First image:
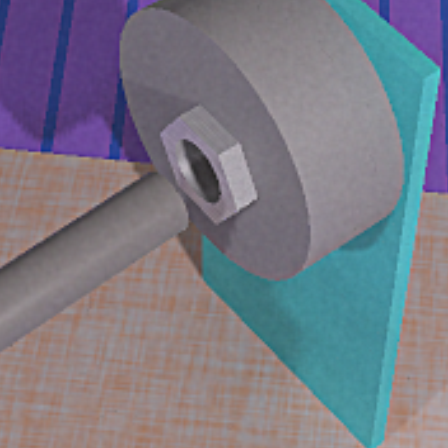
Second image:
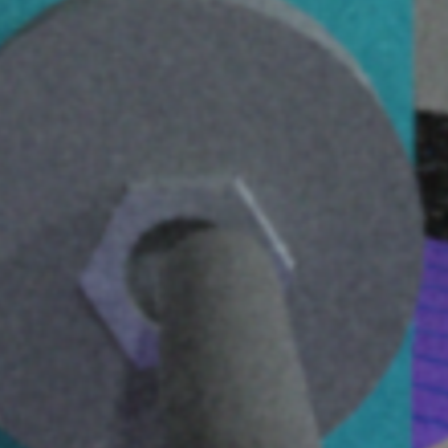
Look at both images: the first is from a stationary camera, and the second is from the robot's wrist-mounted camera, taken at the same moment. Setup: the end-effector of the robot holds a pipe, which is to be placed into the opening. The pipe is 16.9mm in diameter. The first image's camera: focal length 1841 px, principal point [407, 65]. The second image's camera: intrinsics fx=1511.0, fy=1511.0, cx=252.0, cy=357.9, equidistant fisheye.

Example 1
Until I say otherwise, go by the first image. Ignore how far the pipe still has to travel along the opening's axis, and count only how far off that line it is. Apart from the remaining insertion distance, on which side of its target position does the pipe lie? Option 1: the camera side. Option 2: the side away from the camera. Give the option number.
1
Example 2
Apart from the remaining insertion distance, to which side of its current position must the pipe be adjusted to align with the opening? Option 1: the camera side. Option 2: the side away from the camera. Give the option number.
2
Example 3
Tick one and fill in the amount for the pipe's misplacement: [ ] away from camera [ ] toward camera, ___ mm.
Toward camera, 5.1 mm
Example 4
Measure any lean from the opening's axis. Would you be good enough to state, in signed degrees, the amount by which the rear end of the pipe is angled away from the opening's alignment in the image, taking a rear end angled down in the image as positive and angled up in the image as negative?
+2.4°
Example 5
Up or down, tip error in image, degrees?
Up 2.4°
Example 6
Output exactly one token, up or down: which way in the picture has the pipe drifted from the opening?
down
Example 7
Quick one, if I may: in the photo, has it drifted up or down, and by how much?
Down, 2.4 mm
